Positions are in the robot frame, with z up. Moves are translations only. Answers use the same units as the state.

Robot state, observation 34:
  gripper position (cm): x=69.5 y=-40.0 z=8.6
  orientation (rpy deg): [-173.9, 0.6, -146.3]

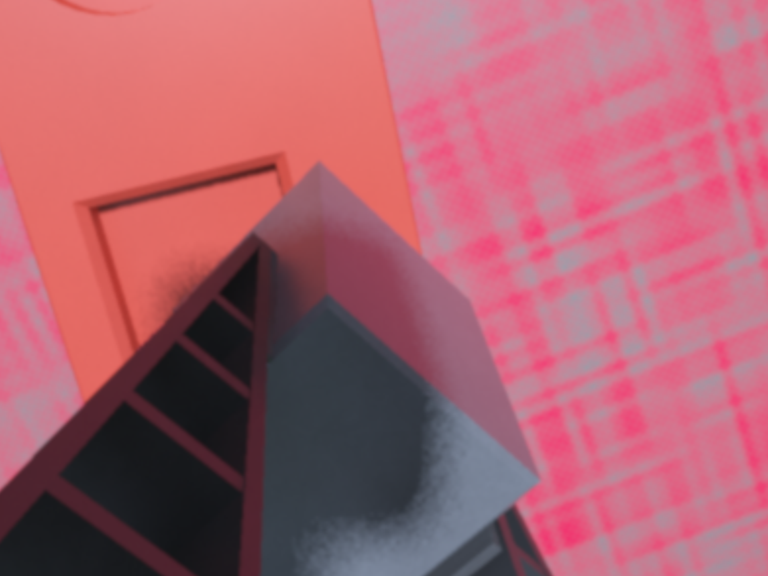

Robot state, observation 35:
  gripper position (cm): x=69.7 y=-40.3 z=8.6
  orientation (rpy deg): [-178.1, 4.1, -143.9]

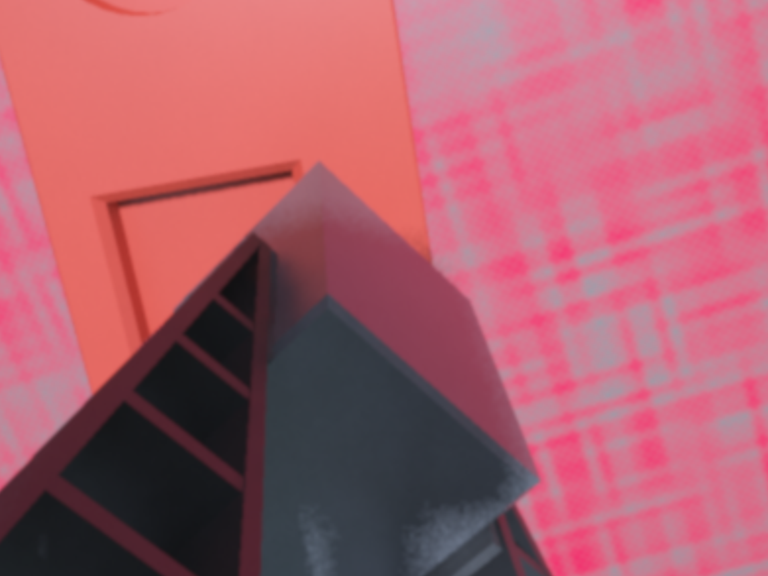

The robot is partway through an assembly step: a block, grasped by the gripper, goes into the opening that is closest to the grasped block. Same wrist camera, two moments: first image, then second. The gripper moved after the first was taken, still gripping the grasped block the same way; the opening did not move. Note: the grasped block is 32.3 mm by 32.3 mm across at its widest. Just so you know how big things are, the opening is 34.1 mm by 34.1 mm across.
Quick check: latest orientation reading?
[-178.1, 4.1, -143.9]

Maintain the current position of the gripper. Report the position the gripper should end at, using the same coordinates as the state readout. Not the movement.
x=69.7 y=-40.3 z=8.6
